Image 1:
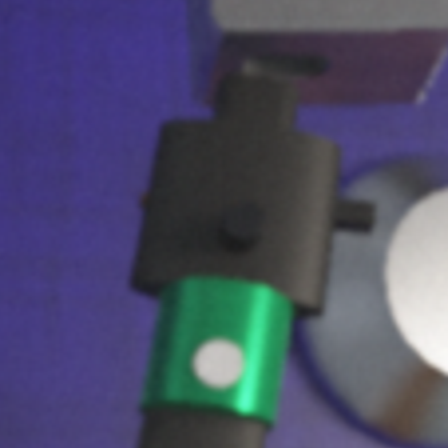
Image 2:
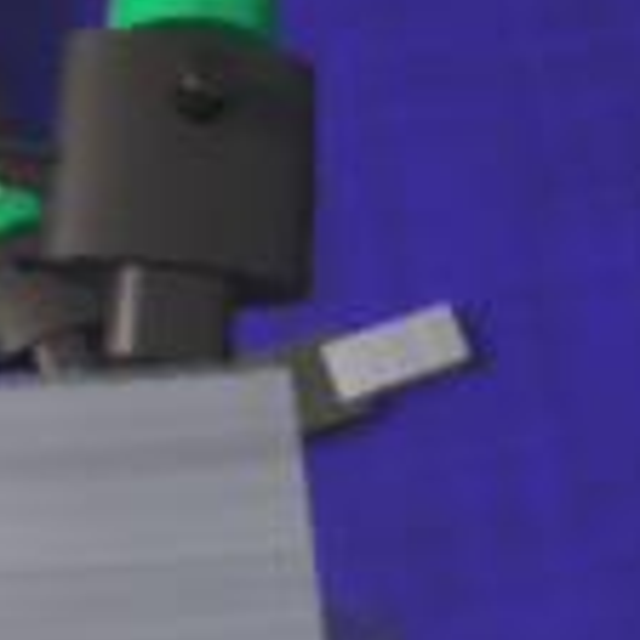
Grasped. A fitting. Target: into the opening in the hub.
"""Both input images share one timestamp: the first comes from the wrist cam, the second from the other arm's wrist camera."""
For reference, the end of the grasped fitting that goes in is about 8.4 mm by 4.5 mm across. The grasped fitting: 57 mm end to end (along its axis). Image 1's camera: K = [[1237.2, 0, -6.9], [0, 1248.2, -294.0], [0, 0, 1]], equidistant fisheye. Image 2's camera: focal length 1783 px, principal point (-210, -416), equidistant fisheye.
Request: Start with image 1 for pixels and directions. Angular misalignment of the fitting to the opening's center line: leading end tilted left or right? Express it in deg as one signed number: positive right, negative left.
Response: 10
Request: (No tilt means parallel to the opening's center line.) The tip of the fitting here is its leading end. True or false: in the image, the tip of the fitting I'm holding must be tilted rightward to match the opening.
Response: False
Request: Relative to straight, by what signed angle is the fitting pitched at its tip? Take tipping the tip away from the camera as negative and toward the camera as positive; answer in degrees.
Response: -3°
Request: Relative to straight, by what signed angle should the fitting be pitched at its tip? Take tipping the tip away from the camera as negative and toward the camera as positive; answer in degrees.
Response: +3°
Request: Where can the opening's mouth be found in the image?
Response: (287, 66)
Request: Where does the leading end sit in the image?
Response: (258, 85)
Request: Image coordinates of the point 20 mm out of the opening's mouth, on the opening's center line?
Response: (302, 252)
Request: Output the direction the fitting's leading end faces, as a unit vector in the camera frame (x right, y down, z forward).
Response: [0.24, -0.68, 0.69]
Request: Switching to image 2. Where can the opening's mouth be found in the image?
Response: (120, 403)
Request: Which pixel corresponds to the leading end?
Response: (166, 368)
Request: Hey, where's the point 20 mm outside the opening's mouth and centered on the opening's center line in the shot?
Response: (92, 124)
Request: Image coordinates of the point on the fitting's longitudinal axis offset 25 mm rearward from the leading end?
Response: (193, 32)
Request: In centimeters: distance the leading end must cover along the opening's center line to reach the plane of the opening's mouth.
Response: 0.22 cm
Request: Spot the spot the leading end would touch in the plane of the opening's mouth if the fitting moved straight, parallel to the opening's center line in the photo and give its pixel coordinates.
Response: (169, 400)
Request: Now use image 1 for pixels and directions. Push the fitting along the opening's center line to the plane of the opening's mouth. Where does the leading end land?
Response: (257, 67)
